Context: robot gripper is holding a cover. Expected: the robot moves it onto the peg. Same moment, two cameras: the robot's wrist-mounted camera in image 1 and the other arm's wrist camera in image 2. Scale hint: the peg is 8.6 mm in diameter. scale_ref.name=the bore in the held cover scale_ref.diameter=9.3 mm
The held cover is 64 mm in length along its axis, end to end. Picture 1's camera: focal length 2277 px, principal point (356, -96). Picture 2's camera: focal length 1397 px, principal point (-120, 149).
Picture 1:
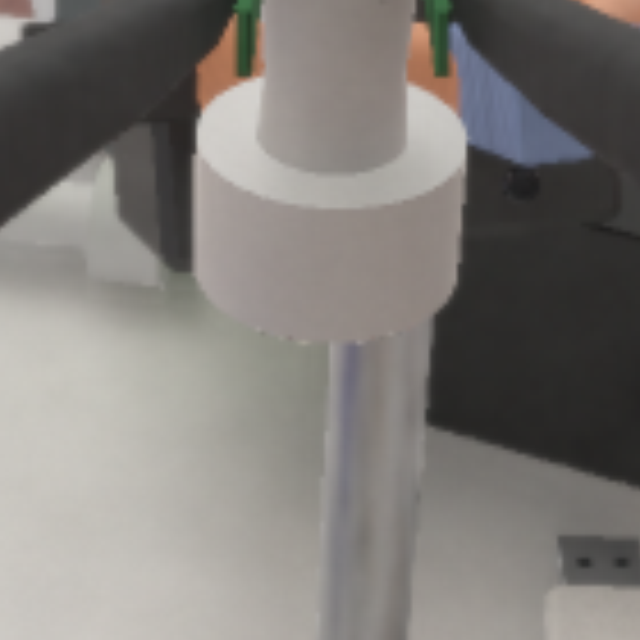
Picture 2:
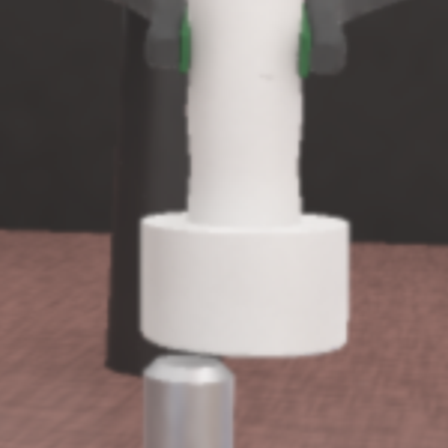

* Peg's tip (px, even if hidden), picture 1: (389, 201)
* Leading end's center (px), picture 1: (325, 267)
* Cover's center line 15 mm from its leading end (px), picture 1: (333, 101)
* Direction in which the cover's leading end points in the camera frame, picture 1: [-0.05, 0.90, 0.42]
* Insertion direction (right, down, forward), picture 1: [-0.05, 0.90, 0.43]
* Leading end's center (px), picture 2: (243, 337)
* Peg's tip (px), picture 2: (188, 361)
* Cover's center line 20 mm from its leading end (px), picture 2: (243, 145)
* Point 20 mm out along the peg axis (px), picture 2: (188, 156)
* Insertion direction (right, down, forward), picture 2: [0.01, 1.00, 0.05]
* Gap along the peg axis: 1 mm
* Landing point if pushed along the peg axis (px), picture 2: (242, 343)
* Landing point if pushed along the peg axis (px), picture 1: (325, 273)

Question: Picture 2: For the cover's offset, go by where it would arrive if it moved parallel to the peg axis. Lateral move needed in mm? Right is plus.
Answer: -5 mm

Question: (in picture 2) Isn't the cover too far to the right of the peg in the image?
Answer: Yes

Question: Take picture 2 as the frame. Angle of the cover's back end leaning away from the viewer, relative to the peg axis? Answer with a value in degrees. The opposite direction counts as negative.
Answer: 0

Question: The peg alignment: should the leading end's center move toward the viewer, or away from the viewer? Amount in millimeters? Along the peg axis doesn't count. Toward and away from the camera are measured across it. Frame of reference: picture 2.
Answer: 11 mm toward

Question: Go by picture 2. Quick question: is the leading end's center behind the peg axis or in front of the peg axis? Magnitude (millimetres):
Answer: 11 mm behind

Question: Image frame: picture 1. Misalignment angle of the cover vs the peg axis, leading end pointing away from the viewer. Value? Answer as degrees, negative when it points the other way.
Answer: 0

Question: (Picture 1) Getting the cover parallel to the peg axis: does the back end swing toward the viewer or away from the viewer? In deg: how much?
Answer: 0°
